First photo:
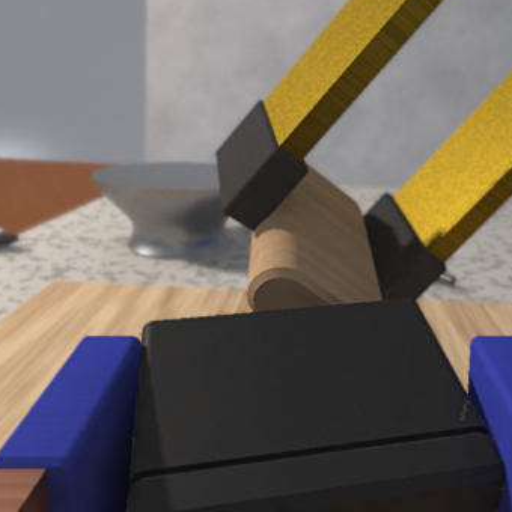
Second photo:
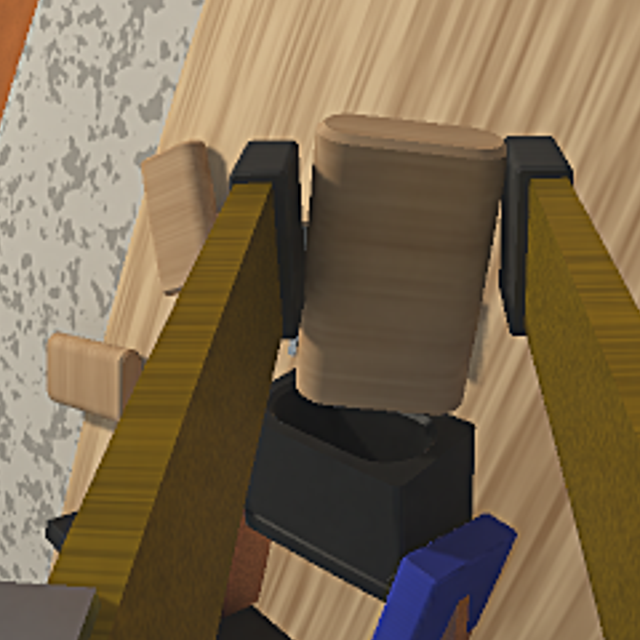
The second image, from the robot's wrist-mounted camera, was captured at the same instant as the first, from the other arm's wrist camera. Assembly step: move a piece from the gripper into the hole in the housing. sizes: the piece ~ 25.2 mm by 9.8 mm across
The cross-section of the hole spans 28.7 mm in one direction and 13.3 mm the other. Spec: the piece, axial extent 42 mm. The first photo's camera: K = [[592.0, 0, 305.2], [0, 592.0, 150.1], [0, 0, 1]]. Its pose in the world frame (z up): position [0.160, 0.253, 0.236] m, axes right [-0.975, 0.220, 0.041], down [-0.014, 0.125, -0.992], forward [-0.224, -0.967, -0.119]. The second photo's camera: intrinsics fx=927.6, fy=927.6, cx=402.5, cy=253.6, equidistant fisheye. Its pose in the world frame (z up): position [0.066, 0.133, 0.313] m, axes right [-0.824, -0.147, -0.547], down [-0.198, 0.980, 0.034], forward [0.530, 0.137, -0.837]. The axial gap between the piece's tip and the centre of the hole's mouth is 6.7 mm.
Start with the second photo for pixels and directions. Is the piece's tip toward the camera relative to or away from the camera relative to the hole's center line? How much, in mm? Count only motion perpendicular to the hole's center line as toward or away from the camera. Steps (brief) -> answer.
The second photo: tip at (379, 394), hole at (349, 417)
The first photo: tip at (321, 327), hole at (284, 368)
Let g be the gap along the axis, d the offset away from the second photo's camera, and s the offset to the right in the second photo
s ≈ 4.7 mm
In the second photo it looks 3.1 mm out along the axis: 0.84 g + 0.54 d - 0.01 s = 3.1
In the first photo it looks 4.3 mm out along the axis: 0.72 g - 0.43 d - 0.55 s = 4.3
Solving: g = 6.8 mm, d = -4.7 mm
Answer: 4.7 mm toward
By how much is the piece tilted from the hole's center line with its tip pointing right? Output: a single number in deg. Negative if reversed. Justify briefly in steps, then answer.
Tip at (379, 394)
30 mm back along its center line: (403, 214)
If it were straight, that would be at (373, 205)
The difference has a component of 29.0 px right
At about 7.42 px/mm, that's 29.0 / 7.42 = 3.9 mm
Its rear end leans asin(3.9 / 30) = 7° that way, so its tip points left
Answer: -7
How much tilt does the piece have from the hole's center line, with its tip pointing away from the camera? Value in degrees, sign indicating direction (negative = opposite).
5
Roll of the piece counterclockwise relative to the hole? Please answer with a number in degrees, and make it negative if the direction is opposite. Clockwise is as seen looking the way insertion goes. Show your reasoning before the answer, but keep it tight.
Across its tip, its midline runs from (302, 386) to (454, 401)
Matched to the hole, that would run from (322, 361) to (440, 429)
So it's rolled about 38° counterclockwise
Answer: 38
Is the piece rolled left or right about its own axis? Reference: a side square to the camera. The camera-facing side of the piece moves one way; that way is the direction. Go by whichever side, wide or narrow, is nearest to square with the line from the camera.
right
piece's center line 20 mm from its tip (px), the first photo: (315, 250)
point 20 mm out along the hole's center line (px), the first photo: (265, 277)
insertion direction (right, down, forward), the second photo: [0.02, 0.92, 0.39]
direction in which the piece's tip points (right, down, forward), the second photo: [-0.12, 0.88, 0.46]
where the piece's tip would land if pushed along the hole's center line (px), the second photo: (380, 432)
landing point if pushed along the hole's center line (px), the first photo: (332, 361)
